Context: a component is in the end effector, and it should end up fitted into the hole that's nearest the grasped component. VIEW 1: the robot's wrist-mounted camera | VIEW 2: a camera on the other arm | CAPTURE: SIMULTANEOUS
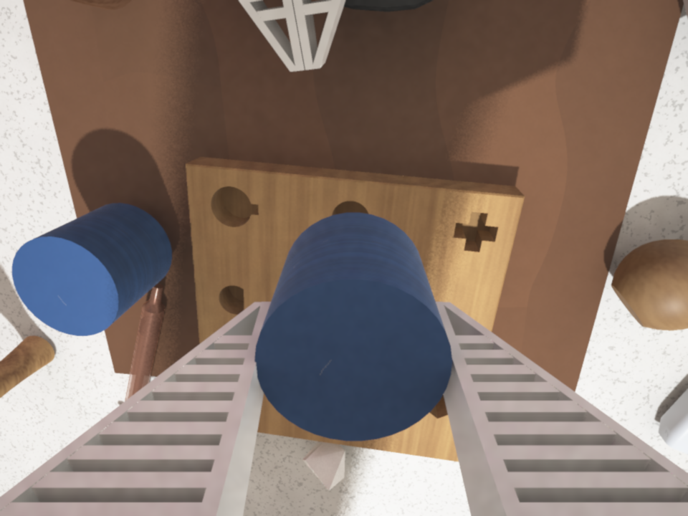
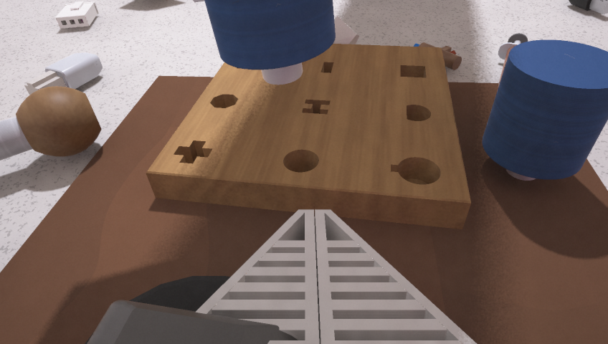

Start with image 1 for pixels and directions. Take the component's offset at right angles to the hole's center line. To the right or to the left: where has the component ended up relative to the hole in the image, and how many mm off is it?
To the right, 4.5 mm
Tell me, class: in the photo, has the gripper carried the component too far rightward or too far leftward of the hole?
It has carried it too far rightward.
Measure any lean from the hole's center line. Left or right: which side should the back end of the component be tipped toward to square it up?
Left
